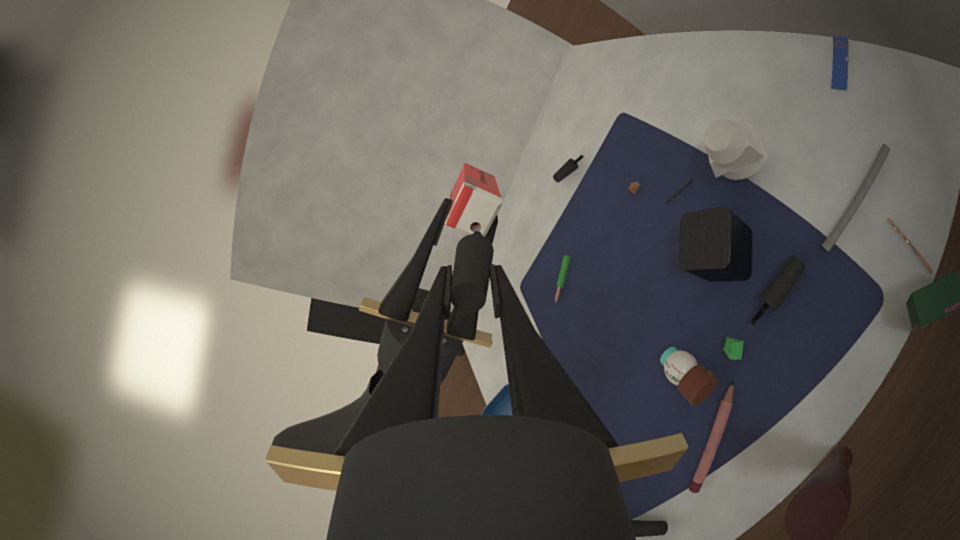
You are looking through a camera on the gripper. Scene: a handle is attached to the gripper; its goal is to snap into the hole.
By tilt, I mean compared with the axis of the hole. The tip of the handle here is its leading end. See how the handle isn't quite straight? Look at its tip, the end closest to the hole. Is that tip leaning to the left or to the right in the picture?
Right
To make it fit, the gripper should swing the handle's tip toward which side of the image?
Left
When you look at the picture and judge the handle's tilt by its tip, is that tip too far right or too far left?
The tip is too far right.
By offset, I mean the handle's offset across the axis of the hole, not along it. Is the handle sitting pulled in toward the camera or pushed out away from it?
Pushed out away from the camera, 1.7 mm.
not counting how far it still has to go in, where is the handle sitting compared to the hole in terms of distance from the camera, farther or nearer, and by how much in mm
farther, 1.7 mm
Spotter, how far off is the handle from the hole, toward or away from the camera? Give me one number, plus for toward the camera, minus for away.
-1.7 mm
